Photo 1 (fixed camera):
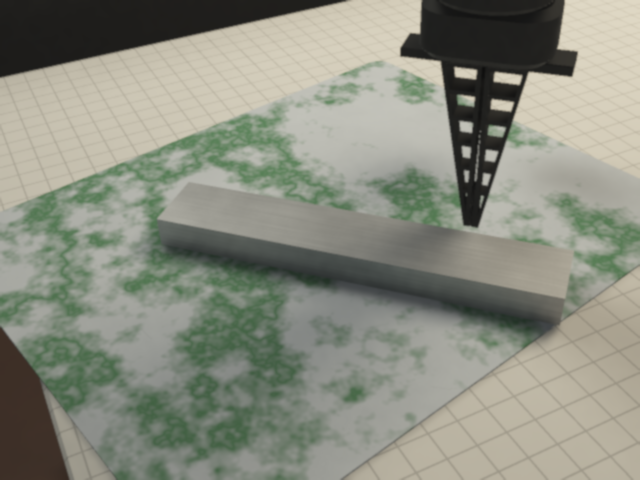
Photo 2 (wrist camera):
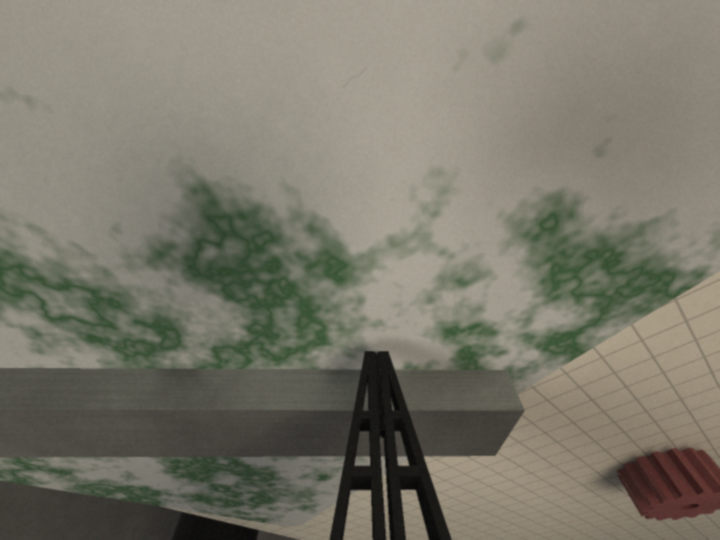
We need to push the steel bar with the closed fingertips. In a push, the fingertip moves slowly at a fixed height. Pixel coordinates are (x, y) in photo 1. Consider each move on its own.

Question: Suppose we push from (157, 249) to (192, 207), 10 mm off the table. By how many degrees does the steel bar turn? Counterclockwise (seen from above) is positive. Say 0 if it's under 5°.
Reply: -11

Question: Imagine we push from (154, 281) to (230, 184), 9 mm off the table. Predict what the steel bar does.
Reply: It slides, and turns clockwise by about 25° (seen from above).

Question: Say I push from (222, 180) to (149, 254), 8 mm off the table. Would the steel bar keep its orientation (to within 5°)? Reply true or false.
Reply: false

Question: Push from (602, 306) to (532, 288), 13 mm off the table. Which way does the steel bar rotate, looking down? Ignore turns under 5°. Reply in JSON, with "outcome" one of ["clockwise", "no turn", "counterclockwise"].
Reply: {"outcome": "no turn"}

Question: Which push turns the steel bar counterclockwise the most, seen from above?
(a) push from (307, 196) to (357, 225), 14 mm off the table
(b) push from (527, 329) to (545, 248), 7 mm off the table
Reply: (b)

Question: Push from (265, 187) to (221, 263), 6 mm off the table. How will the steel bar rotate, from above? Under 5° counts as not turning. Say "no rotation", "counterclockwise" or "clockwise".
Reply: counterclockwise
